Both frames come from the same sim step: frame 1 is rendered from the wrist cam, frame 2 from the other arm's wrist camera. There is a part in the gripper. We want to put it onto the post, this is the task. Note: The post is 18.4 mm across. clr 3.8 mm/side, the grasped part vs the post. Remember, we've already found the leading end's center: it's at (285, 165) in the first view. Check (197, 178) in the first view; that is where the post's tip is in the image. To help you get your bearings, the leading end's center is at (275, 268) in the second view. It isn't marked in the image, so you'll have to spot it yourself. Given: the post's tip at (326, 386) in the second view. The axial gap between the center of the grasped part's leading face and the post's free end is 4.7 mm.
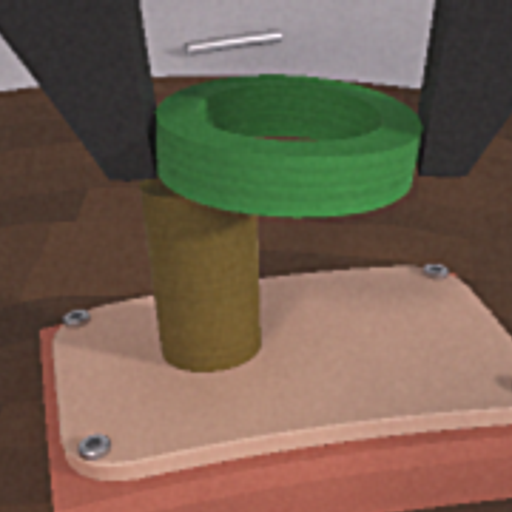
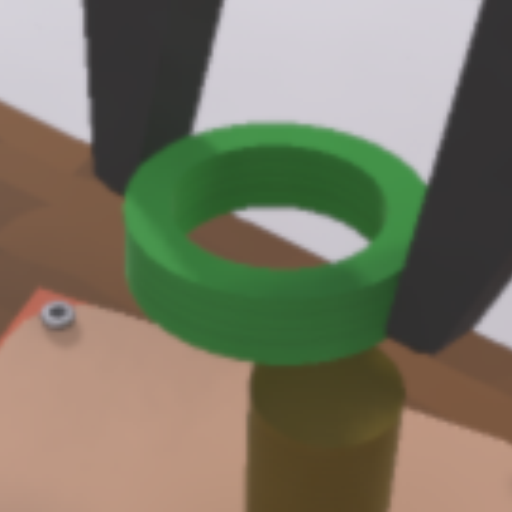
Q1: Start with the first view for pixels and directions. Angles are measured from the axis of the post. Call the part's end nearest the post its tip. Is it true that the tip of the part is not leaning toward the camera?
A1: Yes
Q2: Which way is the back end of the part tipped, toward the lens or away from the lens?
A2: Toward the lens
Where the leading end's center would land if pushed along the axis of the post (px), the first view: (285, 192)
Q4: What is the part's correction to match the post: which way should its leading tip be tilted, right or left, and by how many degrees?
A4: Right, 4 degrees
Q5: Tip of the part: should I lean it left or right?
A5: Right.
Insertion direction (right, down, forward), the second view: [0.02, 0.74, 0.67]
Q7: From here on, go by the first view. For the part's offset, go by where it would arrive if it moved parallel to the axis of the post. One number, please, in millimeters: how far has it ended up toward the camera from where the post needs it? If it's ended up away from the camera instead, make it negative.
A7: +9.4 mm
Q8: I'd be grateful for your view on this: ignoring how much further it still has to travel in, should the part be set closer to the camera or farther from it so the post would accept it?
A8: farther
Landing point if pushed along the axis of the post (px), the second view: (274, 295)
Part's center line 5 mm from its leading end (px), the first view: (287, 137)
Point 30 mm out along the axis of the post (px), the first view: (185, 10)
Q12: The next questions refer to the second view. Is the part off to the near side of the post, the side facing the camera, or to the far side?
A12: far
